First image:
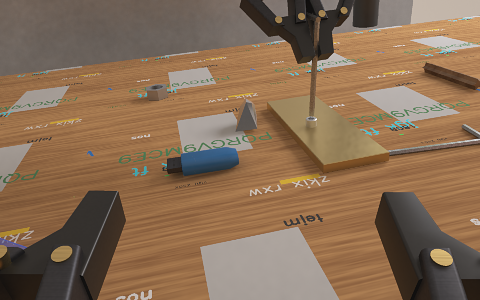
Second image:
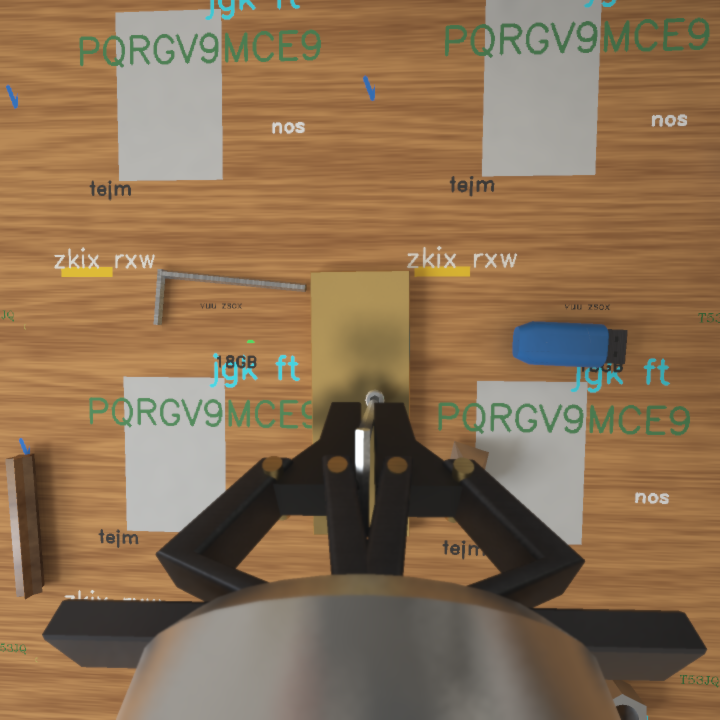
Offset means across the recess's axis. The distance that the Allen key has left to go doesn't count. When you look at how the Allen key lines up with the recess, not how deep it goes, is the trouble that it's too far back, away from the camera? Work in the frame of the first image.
Yes

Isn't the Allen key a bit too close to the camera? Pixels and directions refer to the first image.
No

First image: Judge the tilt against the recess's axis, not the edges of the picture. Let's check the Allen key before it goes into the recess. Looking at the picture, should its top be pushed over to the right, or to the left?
Left
